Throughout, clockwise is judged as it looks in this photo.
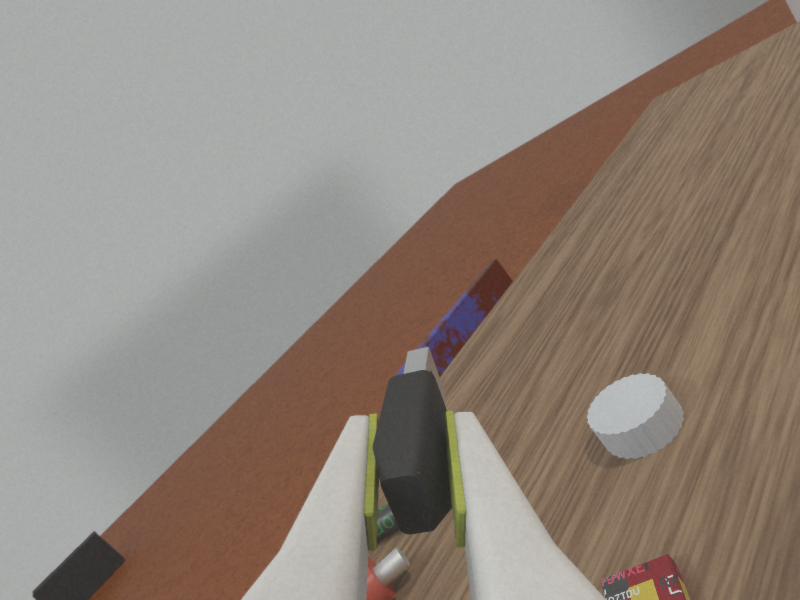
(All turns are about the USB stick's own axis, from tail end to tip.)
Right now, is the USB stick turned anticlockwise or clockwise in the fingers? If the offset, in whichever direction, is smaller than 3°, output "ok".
anticlockwise
